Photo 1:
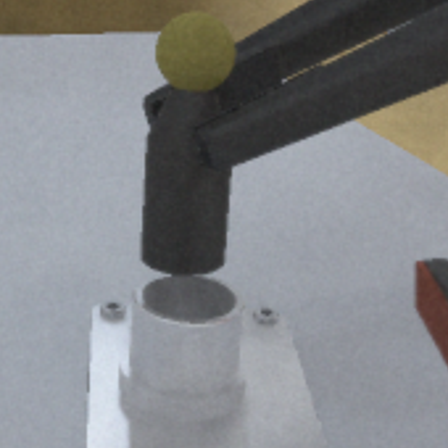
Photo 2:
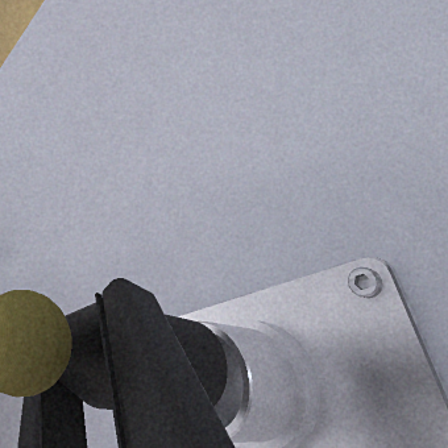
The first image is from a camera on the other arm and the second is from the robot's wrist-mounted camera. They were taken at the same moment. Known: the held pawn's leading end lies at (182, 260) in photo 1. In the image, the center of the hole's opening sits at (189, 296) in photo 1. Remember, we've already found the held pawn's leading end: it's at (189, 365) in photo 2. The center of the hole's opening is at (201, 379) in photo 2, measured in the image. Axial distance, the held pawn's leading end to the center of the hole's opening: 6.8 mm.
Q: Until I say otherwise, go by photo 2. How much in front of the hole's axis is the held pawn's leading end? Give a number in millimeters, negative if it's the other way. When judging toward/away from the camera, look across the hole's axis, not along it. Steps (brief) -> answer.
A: Photo 2: leading end at (189, 365), hole at (201, 379)
Photo 1: leading end at (182, 260), hole at (189, 296)
Let g be the gap along the axis, d the offset away from photo 2's camera, and s the offset downward in photo 2
s ≈ -2.4 mm
In photo 2 it looks 2.2 mm out along the axis: 0.62 g + 0.78 d + 0.01 s = 2.2
In photo 1 it looks 7.3 mm out along the axis: 0.89 g - 0.46 d - 0.05 s = 7.3
Solving: g = 6.8 mm, d = -2.5 mm
=> 2.5

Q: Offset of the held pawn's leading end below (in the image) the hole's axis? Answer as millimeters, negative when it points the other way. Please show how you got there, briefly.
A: Leading end at (189, 365), hole at (201, 379)
Gap along the axis ≈ 6.8 mm
Pushed straight in, it lands at (211, 367)
Its miss has a component of 12.2 px toward the top of the picture
Scale that way ≈ 5.18 px/mm
Offset = 12.2 / 5.18 = 2.4 mm
=> -2.4

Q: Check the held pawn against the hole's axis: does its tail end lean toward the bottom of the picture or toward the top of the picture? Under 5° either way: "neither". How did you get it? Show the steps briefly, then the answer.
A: Leading end at (189, 365)
30 mm back along its center line: (84, 350)
If it were straight, that would be at (76, 355)
The difference has a component of 5.3 px toward the top of the picture
At about 6.19 px/mm, that's 5.3 / 6.19 = 0.9 mm
Its tail end leans asin(0.9 / 30) = 2° that way, so its leading end points toward the bottom of the picture
=> neither

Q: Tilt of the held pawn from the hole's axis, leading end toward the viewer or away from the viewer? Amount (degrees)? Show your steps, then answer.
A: If it were straight, the held pawn would be seen about 39° from end-on
It's seen about 36° from end-on
Its tail end leans 39 - 36 = 3° toward the viewer, so its leading end points away from the viewer
=> Away, 3°
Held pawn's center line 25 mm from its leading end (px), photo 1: (189, 145)
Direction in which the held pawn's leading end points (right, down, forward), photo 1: [-0.05, 0.96, 0.27]
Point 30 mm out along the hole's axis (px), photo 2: (95, 371)
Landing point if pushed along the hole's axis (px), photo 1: (180, 289)

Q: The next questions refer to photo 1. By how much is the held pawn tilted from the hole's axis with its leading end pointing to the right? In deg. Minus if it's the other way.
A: 1
